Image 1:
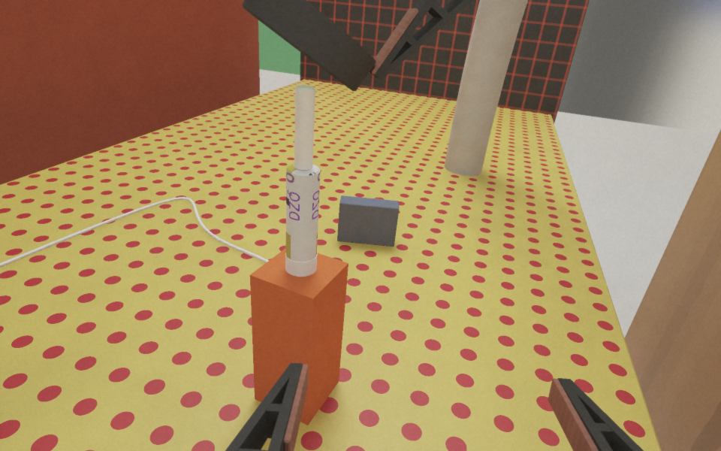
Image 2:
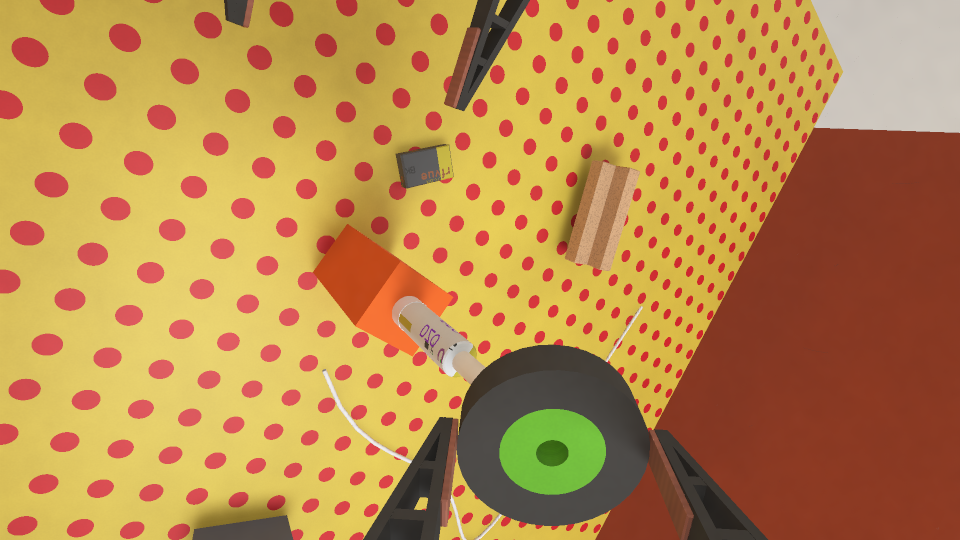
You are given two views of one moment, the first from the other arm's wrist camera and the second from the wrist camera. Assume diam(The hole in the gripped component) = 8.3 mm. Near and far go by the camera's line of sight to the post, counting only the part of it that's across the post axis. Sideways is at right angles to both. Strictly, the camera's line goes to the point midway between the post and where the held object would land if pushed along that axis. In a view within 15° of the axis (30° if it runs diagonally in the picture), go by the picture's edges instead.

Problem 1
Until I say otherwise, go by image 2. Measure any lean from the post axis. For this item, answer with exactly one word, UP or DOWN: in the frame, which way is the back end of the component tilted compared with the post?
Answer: DOWN
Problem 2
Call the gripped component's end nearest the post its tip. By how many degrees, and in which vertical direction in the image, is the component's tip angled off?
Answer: 25° up
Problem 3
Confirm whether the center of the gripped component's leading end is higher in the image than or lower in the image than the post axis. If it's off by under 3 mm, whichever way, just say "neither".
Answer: Higher
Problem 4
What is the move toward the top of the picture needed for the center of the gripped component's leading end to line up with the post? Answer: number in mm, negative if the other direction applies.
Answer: -4
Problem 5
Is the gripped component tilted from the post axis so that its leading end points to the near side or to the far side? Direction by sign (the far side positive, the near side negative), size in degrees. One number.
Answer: +22
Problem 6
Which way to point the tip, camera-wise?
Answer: Toward the camera.
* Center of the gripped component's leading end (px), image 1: (300, 51)
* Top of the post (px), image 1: (305, 86)
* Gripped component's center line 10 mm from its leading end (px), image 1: (316, 27)
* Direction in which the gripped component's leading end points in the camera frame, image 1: [-0.59, 0.77, 0.23]
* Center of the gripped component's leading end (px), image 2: (547, 420)
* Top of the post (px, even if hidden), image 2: (513, 408)
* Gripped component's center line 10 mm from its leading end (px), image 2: (551, 444)
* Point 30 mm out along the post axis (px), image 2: (580, 469)
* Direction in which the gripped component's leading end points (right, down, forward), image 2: [0.04, -0.34, 0.94]
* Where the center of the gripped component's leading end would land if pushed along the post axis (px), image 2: (520, 397)
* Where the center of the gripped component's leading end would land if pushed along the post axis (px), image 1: (299, 88)
